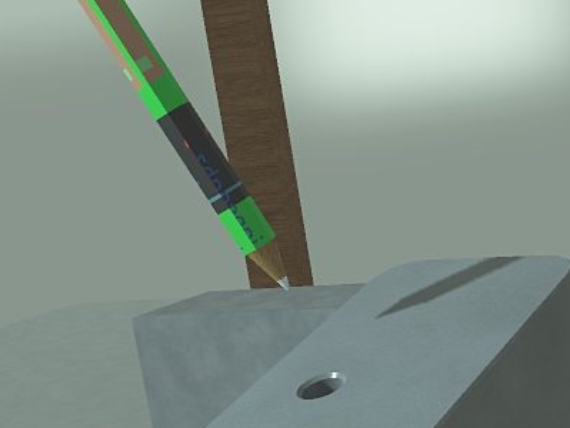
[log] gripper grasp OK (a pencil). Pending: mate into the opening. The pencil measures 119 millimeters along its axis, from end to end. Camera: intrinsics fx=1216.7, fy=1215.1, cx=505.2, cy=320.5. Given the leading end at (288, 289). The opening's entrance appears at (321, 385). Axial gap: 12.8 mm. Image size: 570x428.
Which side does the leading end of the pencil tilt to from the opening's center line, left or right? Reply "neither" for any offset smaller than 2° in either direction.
right
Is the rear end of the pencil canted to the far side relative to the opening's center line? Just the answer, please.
yes
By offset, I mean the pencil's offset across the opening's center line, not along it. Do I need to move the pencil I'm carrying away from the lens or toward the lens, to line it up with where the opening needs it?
I need to move it toward the lens.
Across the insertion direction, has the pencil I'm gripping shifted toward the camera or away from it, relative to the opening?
It has shifted away from the camera.
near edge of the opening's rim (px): (324, 394)
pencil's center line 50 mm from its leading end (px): (152, 79)
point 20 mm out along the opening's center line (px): (287, 296)
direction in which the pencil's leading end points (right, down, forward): [0.50, 0.83, 0.23]
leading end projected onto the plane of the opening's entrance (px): (308, 342)
